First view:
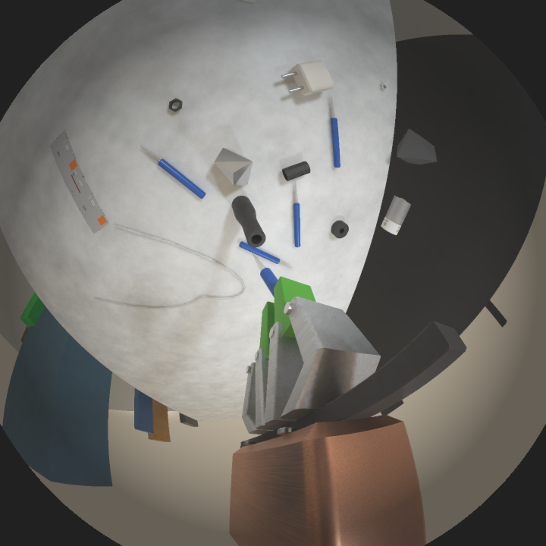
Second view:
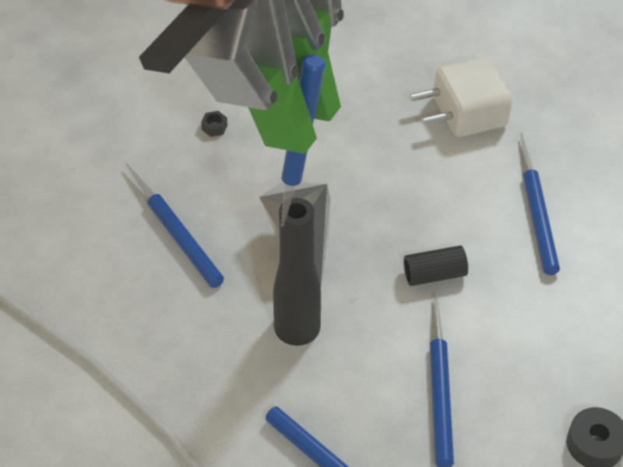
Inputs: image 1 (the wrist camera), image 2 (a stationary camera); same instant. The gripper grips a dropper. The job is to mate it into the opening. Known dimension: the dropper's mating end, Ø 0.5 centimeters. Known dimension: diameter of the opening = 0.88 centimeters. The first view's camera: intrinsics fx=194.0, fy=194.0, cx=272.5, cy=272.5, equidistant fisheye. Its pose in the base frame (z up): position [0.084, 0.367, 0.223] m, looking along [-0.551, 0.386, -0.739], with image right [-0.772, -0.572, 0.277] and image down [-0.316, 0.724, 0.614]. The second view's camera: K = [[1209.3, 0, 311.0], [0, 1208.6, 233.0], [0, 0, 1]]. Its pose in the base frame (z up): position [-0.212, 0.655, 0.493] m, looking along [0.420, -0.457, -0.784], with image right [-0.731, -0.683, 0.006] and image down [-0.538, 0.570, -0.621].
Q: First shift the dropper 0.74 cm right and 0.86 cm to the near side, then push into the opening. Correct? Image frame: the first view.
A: Not yet. Tilt the dropper's back end 8° left, pivoting on its leading end. Then make that move, and slide it straight in.
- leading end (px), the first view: [251, 251]
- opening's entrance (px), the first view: [256, 239]
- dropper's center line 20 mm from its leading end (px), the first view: [260, 264]
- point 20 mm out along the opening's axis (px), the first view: [262, 252]
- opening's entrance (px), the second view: [296, 210]
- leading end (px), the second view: [282, 225]
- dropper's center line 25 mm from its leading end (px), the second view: [289, 187]
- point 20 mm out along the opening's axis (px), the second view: [296, 180]
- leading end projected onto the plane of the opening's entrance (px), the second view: [282, 228]
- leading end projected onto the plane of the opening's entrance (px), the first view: [251, 250]

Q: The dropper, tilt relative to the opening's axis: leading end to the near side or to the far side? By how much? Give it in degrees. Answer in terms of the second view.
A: near side, 1°
